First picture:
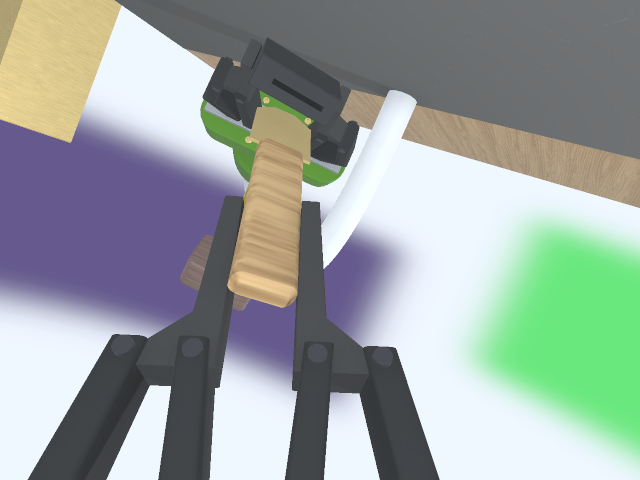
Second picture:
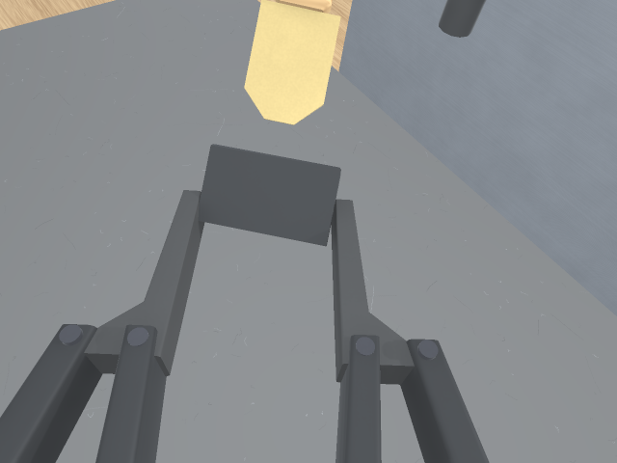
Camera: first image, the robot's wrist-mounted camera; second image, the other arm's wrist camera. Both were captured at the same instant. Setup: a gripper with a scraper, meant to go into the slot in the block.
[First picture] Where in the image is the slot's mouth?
(298, 95)

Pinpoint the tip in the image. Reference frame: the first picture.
(285, 112)

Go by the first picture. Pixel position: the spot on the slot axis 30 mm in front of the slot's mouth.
(296, 124)

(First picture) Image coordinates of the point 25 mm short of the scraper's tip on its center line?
(281, 138)

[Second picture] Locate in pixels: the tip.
(279, 121)

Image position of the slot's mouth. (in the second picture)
(284, 160)

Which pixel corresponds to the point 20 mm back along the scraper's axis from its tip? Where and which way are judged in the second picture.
(291, 58)

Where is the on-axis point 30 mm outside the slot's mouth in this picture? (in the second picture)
(302, 69)

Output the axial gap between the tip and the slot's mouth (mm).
10

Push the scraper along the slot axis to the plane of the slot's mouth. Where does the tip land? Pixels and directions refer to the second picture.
(272, 155)

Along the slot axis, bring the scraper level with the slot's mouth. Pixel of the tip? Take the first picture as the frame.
(286, 102)

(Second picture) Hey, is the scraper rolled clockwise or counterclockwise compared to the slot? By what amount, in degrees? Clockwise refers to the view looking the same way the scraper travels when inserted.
5.7 deg counterclockwise

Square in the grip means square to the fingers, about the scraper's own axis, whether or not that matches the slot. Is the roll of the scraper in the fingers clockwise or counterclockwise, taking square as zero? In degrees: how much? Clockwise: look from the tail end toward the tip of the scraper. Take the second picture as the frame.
20.5 deg clockwise

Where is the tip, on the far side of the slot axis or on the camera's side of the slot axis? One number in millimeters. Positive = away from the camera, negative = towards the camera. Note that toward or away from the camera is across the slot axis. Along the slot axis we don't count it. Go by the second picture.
-5

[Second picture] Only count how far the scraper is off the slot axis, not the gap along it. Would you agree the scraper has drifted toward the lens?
Yes

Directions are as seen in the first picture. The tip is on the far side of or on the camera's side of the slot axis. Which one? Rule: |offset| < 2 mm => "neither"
far side

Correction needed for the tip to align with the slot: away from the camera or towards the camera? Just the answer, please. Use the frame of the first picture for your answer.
towards

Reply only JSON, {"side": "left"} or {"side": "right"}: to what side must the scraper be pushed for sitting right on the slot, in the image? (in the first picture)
{"side": "right"}

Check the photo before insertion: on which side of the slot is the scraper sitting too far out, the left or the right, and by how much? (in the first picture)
The left, 5 mm
